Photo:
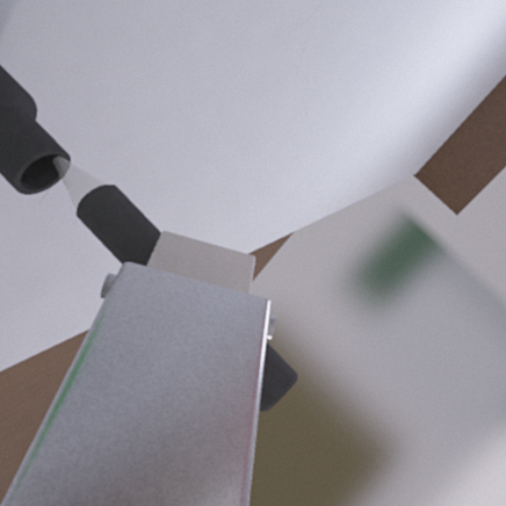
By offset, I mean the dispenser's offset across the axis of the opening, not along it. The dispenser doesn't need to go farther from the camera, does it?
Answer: Yes, it does.

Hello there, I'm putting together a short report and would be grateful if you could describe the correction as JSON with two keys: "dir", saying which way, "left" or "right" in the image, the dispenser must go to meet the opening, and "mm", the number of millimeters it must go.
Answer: {"dir": "left", "mm": 4.9}

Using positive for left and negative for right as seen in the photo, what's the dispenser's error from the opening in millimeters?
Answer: -4.9 mm
